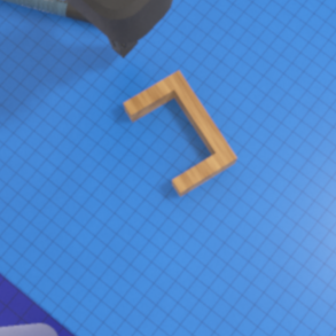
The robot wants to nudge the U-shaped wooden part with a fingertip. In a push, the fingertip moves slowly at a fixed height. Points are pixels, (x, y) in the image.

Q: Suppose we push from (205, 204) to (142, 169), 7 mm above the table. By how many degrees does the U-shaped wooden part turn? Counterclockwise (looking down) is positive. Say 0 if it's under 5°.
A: -36
